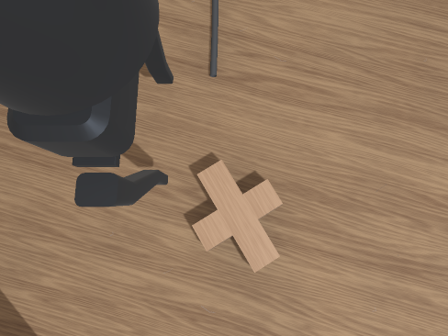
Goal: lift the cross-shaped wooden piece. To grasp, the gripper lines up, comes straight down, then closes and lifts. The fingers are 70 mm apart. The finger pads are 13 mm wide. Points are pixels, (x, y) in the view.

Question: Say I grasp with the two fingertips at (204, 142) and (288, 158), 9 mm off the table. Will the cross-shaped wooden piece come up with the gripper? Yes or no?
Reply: No
